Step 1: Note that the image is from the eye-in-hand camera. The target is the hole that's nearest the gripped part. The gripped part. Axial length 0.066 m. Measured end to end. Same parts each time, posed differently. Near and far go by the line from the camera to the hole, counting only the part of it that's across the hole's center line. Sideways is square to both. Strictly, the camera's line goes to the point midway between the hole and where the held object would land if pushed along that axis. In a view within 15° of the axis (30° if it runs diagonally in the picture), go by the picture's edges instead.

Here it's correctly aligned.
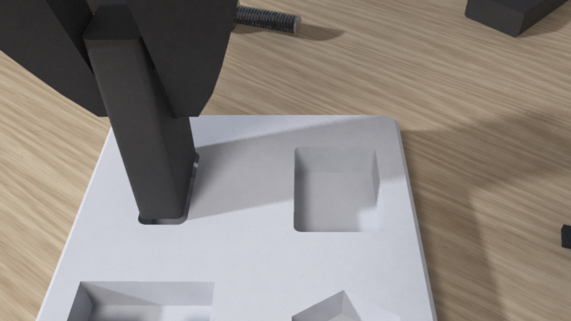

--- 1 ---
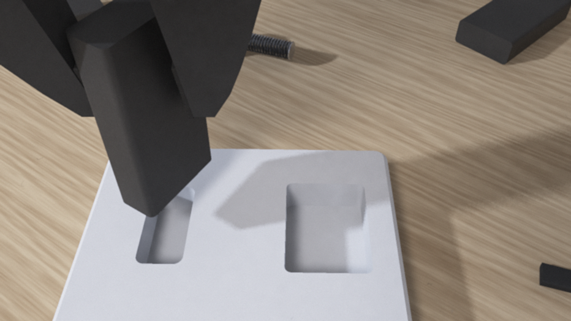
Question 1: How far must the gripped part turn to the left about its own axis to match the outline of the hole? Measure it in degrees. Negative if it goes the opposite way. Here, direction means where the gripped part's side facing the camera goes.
-31
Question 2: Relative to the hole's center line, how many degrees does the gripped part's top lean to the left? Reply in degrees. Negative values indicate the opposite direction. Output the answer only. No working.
0

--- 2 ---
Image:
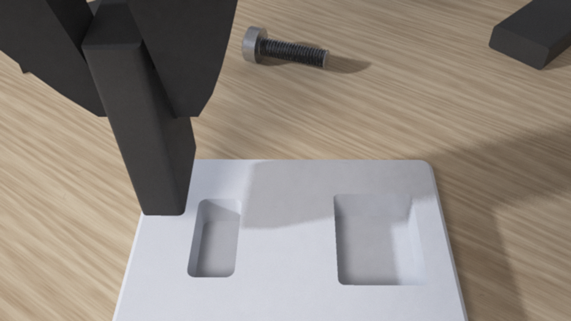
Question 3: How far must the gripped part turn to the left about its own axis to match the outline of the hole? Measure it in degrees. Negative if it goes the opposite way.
0
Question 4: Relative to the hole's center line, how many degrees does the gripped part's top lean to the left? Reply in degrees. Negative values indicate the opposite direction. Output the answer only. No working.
1

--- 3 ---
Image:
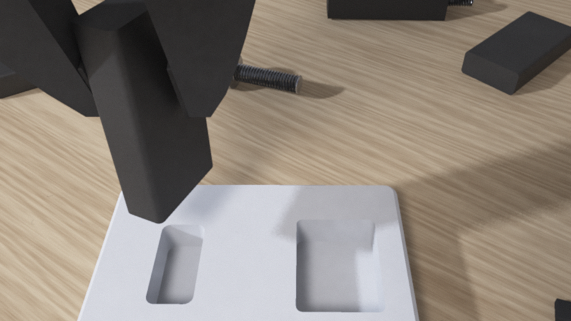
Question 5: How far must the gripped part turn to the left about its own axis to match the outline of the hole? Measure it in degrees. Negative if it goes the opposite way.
-24
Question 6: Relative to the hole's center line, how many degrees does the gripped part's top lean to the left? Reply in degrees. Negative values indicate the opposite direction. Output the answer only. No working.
-1

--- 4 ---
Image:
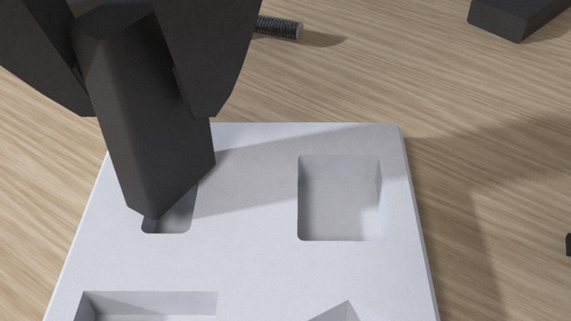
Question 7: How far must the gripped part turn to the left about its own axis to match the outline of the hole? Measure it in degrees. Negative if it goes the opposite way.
-32
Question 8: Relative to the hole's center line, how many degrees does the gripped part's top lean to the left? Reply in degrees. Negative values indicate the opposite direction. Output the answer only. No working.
0

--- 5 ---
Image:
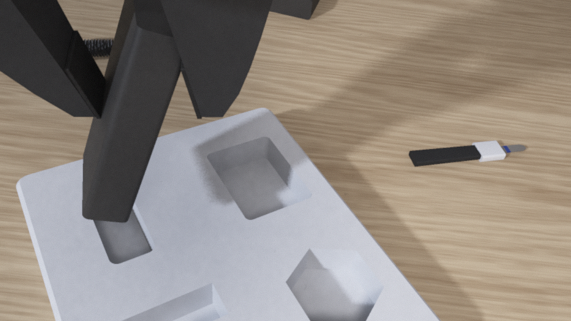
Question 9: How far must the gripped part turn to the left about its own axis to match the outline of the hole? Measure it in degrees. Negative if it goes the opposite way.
-15
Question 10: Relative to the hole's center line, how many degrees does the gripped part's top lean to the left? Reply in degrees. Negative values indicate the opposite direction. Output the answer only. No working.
-21
